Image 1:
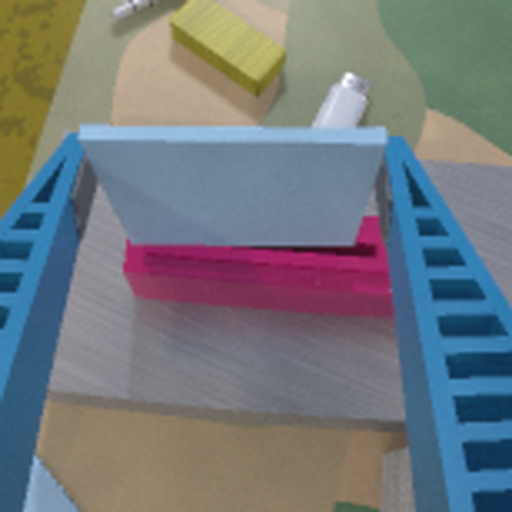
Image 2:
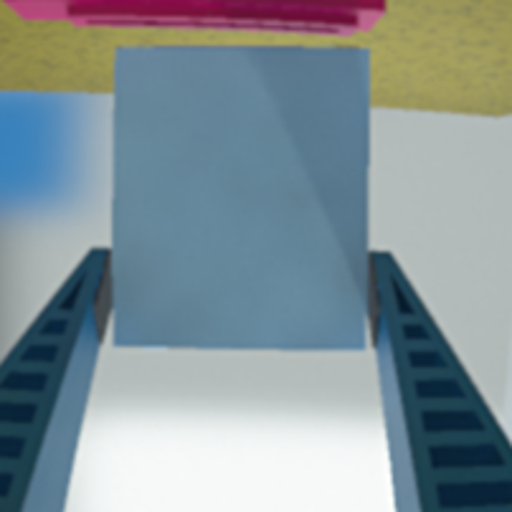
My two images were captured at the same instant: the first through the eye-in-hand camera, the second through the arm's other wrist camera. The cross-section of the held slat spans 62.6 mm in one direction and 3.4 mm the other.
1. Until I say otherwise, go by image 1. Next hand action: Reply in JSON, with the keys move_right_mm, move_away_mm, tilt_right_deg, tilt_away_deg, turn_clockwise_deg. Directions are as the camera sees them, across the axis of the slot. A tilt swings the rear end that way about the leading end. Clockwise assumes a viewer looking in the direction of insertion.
{"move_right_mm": 7.6, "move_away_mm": 1.4, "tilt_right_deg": 2, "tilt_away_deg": 0, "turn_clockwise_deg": 4}

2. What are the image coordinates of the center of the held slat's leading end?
[241, 240]

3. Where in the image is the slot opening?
[268, 242]

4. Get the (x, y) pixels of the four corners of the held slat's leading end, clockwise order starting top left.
[131, 232], [352, 235], [352, 246], [131, 243]

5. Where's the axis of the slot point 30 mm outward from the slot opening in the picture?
[271, 209]

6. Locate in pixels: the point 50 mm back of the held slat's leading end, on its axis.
[235, 177]

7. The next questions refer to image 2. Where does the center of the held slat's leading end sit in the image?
[241, 46]

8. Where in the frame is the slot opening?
[212, 24]

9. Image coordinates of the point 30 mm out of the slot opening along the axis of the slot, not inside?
[207, 143]

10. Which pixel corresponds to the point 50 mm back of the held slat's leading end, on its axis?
[239, 250]

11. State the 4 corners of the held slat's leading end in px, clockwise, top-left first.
[115, 46], [369, 47], [367, 50], [117, 49]

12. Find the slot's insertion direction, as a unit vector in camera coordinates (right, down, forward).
[0.04, -1.00, -0.06]

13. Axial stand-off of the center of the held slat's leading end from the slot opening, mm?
5.7 mm

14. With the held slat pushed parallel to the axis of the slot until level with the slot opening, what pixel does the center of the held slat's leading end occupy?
[242, 24]

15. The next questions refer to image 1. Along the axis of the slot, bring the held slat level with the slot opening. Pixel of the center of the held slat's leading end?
[241, 245]
